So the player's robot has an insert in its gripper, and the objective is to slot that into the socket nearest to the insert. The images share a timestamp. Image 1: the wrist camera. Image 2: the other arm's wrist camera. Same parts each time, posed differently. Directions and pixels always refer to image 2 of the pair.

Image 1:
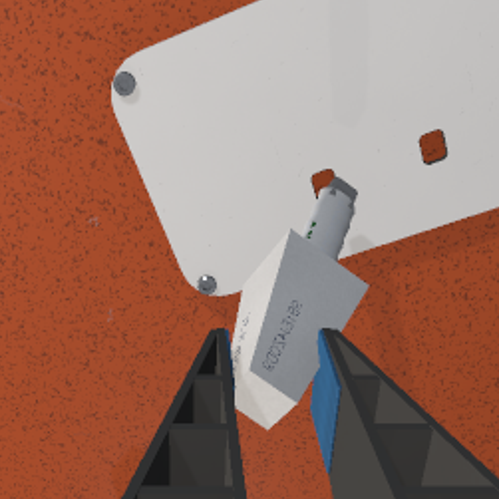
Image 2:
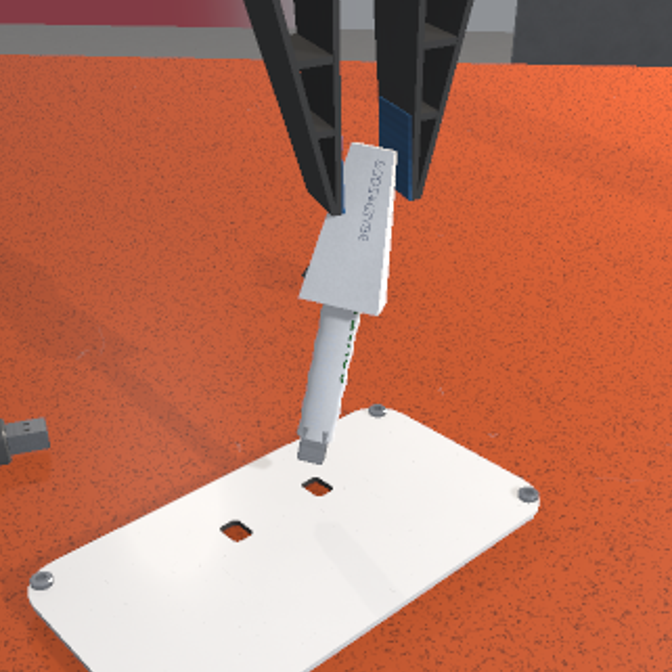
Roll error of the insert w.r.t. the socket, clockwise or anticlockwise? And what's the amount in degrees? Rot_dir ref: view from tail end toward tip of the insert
36.8° anticlockwise
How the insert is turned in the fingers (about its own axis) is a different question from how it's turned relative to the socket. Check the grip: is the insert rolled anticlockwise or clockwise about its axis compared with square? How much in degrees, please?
29.8° clockwise
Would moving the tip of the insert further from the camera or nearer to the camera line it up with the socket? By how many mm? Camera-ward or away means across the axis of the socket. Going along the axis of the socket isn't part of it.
3 mm further
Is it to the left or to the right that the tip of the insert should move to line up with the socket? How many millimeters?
2 mm right
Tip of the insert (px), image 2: (310, 459)
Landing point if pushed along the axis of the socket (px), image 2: (311, 494)
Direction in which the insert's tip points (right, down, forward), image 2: [-0.20, 0.92, 0.34]

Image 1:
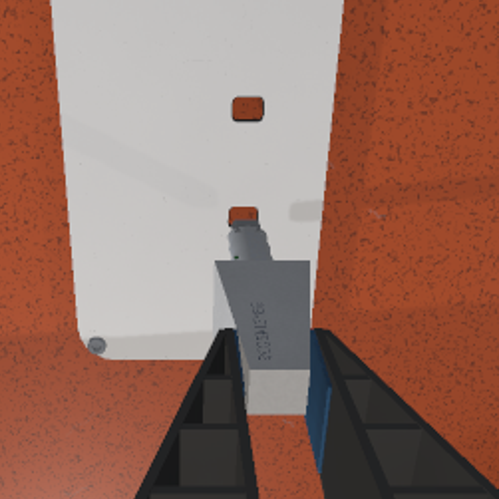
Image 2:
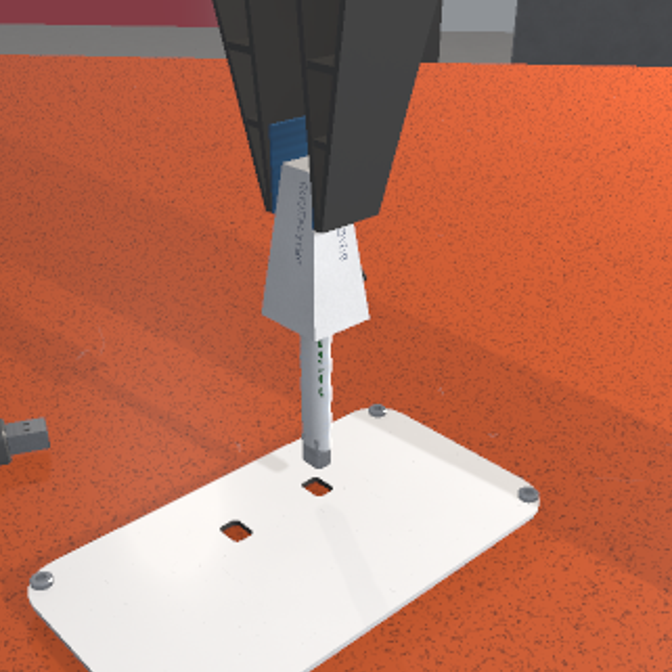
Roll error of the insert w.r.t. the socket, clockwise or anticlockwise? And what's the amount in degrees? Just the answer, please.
0.0°
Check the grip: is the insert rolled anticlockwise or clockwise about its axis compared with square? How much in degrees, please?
0.0°
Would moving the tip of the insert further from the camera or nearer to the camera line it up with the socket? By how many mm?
0 mm
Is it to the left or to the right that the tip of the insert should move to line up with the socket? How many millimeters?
0 mm
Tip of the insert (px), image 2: (316, 461)
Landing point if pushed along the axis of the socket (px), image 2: (317, 486)
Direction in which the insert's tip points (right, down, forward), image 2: [0.00, 0.83, 0.56]

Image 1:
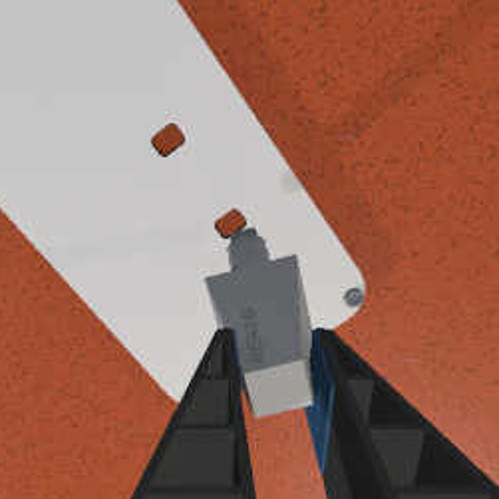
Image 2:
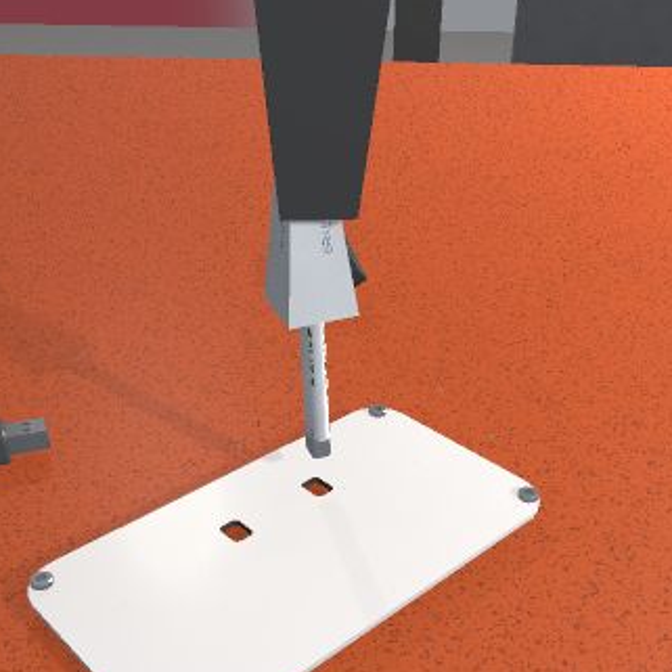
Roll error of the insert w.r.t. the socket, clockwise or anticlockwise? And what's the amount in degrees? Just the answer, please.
21.6° clockwise
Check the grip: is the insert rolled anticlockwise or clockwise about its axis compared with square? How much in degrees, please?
15.5° anticlockwise
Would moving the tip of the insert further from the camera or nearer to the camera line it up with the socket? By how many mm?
3 mm nearer
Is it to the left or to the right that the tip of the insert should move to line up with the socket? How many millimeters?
0 mm
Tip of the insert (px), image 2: (318, 451)
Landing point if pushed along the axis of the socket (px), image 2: (318, 479)
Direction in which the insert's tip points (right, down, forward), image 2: [0.04, 0.83, 0.56]
